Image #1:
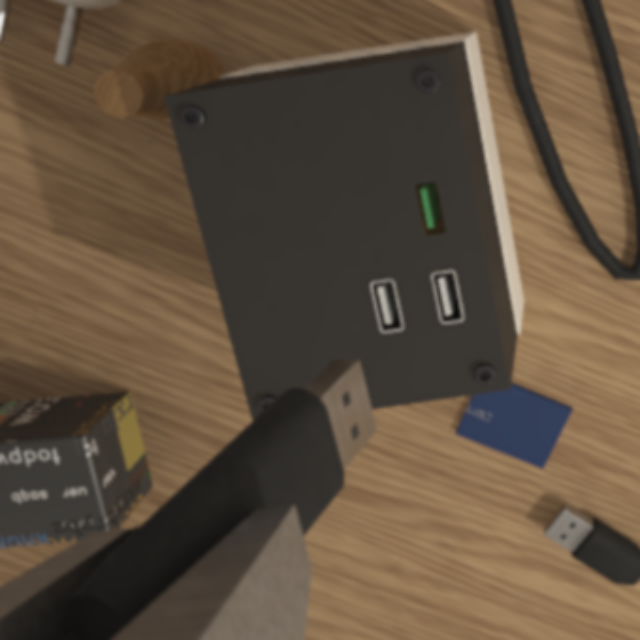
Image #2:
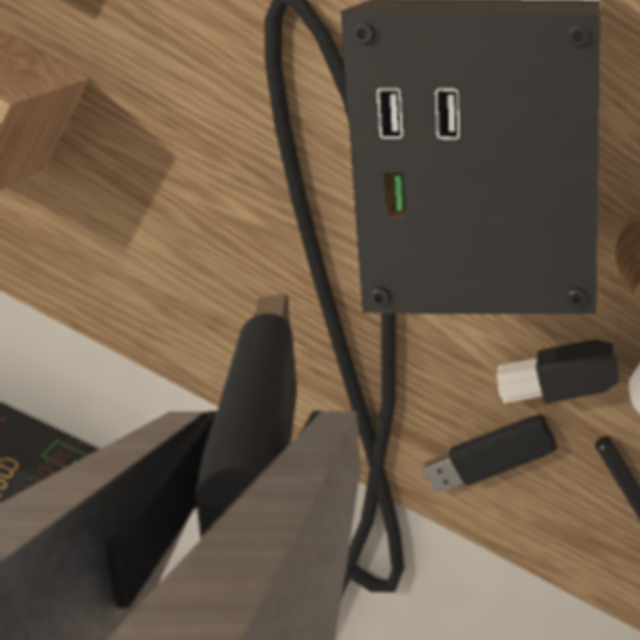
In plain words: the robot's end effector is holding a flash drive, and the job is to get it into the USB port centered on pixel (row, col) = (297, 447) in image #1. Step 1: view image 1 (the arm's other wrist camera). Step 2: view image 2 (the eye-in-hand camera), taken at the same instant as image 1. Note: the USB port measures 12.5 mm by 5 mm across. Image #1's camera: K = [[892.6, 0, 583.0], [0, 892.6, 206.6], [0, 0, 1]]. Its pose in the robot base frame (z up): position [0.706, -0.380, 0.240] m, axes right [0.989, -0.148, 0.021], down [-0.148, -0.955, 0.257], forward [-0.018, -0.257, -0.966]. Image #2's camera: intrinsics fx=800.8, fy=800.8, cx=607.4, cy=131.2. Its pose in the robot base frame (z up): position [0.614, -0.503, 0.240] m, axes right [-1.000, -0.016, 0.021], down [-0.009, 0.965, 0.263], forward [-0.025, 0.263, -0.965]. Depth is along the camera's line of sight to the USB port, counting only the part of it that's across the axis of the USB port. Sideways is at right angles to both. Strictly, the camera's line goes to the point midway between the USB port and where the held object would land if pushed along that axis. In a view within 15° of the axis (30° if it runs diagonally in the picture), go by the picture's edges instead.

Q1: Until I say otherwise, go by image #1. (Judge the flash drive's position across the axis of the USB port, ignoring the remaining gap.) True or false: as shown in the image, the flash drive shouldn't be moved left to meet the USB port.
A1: True

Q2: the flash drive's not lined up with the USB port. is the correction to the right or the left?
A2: to the right

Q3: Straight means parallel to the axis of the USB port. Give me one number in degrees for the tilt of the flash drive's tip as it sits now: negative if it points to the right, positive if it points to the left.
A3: -12°

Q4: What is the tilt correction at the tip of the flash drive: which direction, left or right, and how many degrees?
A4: Left, 12°

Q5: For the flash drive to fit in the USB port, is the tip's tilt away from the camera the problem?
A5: No

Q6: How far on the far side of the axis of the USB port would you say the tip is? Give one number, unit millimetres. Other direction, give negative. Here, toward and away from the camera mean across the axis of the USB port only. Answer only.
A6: -13.6

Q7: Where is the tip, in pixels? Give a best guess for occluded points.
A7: [355, 395]

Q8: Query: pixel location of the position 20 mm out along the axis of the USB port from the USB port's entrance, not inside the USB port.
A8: [436, 329]

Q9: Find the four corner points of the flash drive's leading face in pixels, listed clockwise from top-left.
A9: [333, 359], [360, 358], [378, 430], [351, 430]

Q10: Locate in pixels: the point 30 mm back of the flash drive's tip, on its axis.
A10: [234, 527]

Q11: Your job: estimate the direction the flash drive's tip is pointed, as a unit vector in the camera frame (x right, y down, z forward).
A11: [0.25, -0.33, 0.91]

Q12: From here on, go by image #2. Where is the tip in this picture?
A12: [276, 328]

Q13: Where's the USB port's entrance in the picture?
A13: [390, 113]

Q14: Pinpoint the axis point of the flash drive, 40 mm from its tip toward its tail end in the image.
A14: [246, 476]

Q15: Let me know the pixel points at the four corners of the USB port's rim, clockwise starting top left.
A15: [378, 90], [398, 90], [400, 136], [381, 136]

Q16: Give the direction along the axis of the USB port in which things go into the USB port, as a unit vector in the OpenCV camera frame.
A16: [-0.02, -0.26, 0.96]

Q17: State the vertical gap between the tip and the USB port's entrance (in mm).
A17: 83.2 mm

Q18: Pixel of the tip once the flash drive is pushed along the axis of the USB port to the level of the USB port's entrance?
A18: [394, 172]

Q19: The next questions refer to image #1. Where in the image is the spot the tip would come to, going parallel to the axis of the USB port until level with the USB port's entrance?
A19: [434, 234]

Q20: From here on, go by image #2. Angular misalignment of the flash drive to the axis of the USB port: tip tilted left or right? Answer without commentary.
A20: left

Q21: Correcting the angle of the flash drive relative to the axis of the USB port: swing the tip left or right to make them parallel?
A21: right
